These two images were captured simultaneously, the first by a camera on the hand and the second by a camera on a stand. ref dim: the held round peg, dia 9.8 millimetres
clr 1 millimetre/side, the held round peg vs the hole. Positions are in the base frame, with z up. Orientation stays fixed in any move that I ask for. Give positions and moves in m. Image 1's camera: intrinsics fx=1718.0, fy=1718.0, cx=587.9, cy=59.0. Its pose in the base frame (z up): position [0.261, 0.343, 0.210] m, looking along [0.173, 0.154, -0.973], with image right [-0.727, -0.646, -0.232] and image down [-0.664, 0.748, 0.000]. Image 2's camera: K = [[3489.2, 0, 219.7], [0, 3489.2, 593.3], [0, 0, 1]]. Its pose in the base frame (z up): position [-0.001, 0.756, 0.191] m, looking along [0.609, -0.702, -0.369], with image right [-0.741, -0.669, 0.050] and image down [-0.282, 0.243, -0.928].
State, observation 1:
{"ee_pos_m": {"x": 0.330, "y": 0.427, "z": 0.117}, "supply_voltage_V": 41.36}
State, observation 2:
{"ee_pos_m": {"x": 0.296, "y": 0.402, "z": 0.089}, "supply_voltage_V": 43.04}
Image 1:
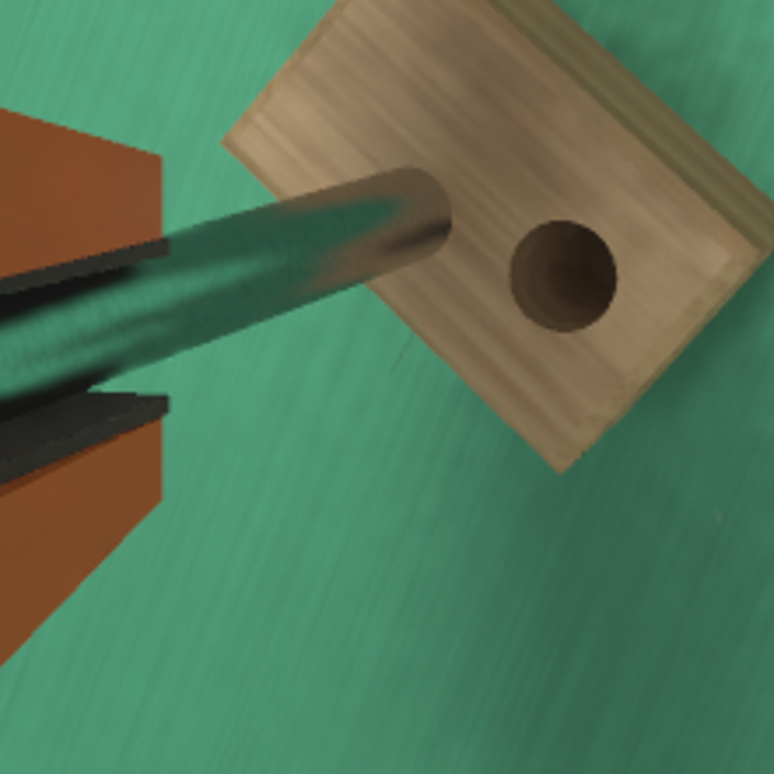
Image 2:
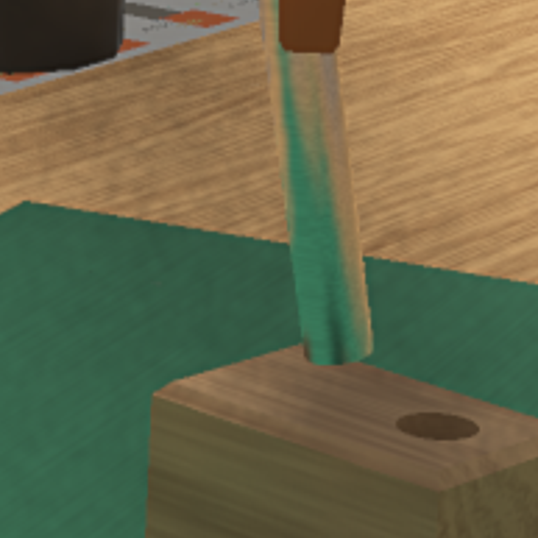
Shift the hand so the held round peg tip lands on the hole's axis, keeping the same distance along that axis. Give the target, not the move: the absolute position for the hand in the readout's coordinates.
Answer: {"x": 0.281, "y": 0.398, "z": 0.089}
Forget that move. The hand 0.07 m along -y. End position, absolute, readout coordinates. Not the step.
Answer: {"x": 0.296, "y": 0.332, "z": 0.089}
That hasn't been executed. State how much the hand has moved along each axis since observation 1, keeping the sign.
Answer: {"x": -0.034, "y": -0.025, "z": -0.028}
